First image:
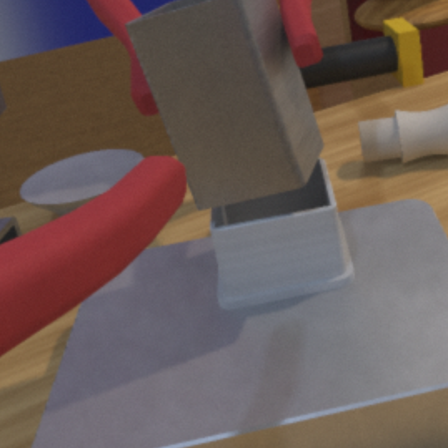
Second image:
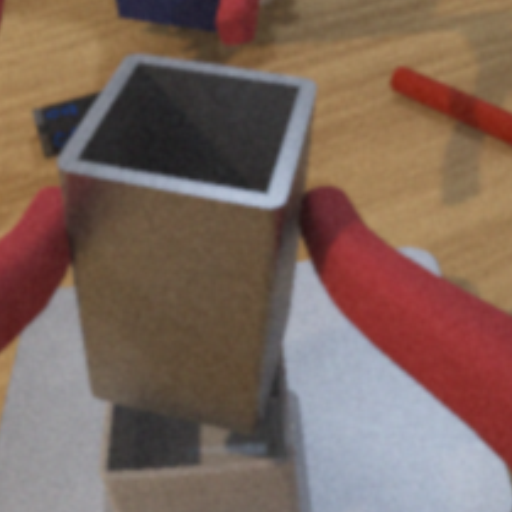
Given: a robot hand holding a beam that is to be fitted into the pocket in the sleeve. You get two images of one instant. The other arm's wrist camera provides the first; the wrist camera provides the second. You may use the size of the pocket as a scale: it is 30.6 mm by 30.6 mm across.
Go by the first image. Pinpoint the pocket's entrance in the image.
(271, 190)

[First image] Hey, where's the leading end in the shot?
(264, 175)

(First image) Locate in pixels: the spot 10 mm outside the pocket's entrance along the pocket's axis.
(265, 158)

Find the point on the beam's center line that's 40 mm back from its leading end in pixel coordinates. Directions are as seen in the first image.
(214, 37)

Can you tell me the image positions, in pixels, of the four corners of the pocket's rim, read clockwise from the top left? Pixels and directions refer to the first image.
(218, 177), (319, 158), (331, 205), (215, 227)

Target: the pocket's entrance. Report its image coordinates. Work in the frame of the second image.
(195, 398)

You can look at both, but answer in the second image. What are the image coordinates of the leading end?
(194, 350)

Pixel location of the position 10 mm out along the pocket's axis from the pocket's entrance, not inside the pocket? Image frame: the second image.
(186, 361)

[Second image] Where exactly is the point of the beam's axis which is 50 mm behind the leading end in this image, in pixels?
(195, 123)

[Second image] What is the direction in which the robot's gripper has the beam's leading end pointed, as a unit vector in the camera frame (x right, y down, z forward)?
[0.00, 0.81, 0.59]

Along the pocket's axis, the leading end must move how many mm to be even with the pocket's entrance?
7.4 mm

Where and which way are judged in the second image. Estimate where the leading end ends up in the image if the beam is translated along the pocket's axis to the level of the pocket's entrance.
(200, 377)

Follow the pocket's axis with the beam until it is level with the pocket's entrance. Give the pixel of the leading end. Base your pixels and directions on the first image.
(268, 199)

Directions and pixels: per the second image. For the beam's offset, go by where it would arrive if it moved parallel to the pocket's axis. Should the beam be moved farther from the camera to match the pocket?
No

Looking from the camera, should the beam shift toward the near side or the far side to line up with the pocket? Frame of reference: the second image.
Near side

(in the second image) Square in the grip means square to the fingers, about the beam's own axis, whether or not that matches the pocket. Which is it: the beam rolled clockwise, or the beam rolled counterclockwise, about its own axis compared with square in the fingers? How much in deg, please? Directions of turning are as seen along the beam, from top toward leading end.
clockwise, 16°

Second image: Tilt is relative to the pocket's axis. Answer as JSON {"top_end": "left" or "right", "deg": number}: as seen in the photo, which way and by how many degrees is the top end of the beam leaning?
{"top_end": "right", "deg": 8}

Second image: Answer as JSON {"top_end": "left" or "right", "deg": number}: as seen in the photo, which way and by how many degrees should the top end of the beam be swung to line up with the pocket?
{"top_end": "left", "deg": 8}

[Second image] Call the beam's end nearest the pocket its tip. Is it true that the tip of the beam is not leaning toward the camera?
Yes

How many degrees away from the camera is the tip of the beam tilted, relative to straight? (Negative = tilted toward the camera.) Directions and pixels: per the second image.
7°

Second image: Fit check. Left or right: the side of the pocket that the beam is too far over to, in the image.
Right

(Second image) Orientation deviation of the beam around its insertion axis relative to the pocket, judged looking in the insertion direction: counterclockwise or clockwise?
clockwise

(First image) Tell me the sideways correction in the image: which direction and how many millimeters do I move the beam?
Right, 1.1 mm
